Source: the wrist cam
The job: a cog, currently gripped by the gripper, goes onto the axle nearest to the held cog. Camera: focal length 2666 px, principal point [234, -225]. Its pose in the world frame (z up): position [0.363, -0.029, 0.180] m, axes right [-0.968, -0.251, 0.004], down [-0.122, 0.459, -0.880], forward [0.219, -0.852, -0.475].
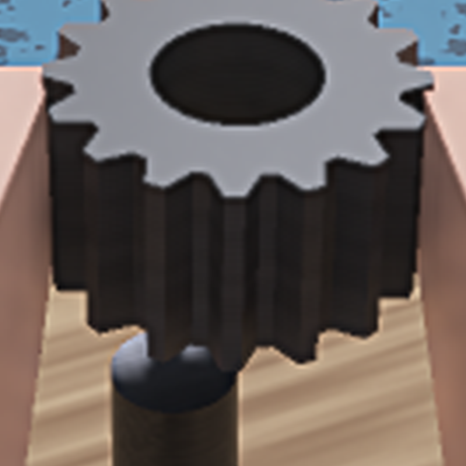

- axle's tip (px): [173, 369]
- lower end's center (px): [234, 243]
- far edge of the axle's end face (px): [174, 327]
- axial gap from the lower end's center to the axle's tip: 9.7 mm
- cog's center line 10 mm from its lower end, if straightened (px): [235, 122]

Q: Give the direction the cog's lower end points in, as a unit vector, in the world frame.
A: [0.01, -0.01, -1.00]

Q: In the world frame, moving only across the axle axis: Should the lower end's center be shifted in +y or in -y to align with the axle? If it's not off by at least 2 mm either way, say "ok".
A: +y

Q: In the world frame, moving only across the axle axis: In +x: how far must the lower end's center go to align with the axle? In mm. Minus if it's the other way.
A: 3.6

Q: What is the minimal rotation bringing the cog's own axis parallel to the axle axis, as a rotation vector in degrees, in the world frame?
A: [1, 1, 0]

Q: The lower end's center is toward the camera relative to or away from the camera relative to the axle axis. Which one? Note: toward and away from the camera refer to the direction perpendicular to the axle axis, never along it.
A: away

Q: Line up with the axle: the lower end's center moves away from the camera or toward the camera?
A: toward
